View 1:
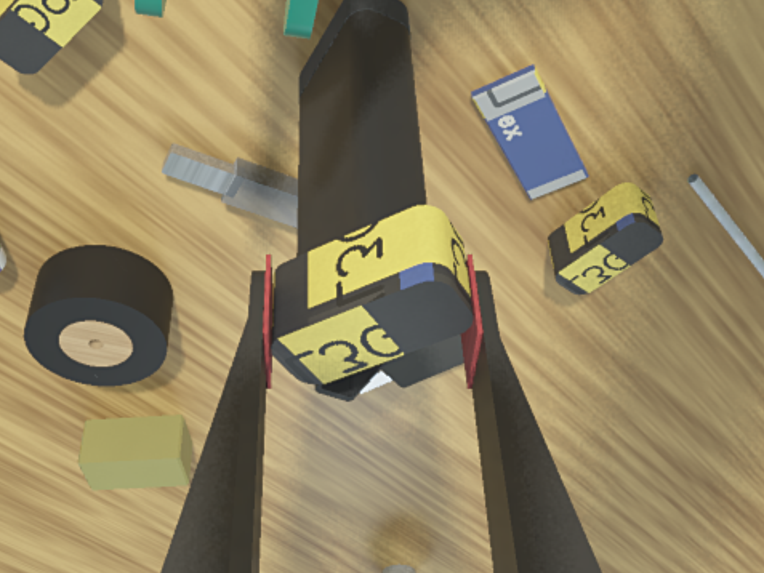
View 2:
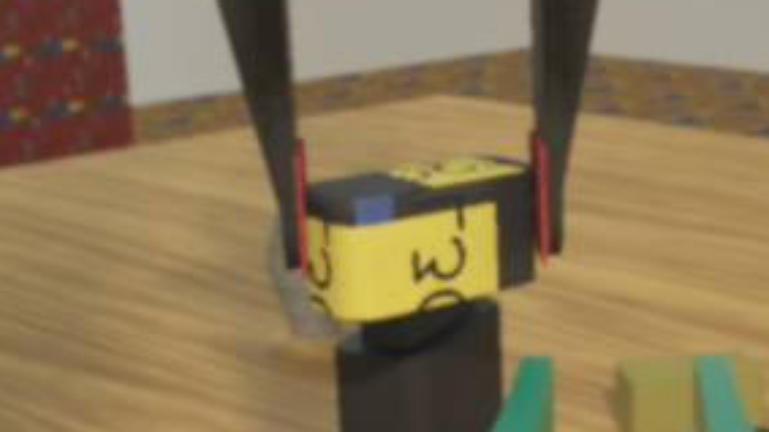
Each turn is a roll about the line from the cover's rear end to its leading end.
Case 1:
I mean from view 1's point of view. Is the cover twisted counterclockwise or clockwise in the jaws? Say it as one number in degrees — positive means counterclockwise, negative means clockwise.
31
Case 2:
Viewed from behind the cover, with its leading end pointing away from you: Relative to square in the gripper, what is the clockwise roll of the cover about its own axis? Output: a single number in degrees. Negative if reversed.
-31
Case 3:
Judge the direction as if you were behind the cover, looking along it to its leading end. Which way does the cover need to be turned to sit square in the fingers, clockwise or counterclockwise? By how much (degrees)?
31 degrees clockwise
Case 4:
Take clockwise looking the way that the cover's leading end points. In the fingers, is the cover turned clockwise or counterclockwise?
Counterclockwise
